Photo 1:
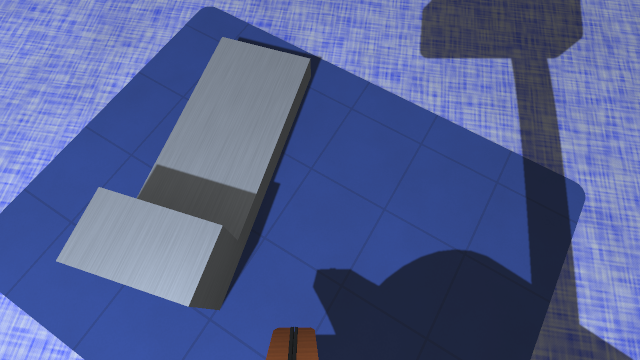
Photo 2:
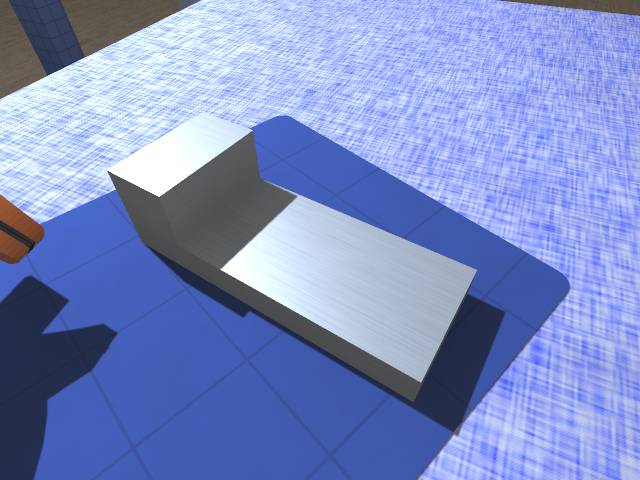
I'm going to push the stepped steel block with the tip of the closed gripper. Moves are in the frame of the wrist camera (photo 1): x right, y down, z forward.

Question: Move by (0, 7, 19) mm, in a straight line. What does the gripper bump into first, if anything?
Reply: Nothing

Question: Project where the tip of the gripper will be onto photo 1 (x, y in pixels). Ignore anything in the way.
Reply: (297, 331)

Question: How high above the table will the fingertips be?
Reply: 15 mm

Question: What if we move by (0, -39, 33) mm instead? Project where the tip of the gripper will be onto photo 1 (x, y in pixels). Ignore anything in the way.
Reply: (299, 224)

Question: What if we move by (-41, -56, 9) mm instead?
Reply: (198, 191)

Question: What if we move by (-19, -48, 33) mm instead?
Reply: (259, 205)

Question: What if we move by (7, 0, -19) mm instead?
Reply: (309, 356)

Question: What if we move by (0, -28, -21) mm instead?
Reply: (290, 277)
